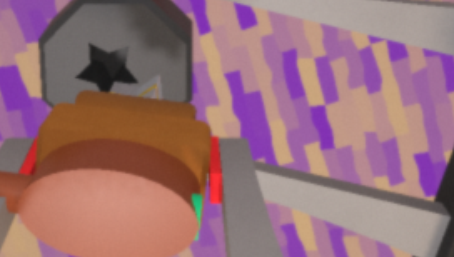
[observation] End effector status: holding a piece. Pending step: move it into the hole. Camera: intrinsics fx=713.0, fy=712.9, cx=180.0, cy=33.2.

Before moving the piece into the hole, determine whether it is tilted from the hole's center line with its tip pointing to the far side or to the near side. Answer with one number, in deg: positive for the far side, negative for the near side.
2
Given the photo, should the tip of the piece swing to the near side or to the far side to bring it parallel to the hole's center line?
Near side
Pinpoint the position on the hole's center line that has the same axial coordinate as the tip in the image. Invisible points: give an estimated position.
x=96, y=105
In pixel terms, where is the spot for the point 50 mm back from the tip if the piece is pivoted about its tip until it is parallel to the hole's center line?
x=130, y=206
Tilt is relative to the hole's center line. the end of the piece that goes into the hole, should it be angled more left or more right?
left
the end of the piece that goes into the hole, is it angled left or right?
right
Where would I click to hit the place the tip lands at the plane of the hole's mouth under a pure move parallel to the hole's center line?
x=150, y=66
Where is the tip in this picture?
x=145, y=101
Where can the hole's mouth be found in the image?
x=107, y=70
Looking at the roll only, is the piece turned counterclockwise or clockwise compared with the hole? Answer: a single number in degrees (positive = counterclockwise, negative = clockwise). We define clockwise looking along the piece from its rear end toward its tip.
16
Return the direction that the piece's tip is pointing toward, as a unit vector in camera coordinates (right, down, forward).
[0.06, -0.22, 0.97]
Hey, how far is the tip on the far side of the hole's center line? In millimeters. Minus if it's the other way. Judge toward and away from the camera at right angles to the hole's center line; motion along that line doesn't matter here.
-3.8
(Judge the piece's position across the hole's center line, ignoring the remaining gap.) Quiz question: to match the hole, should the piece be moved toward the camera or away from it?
Away from it
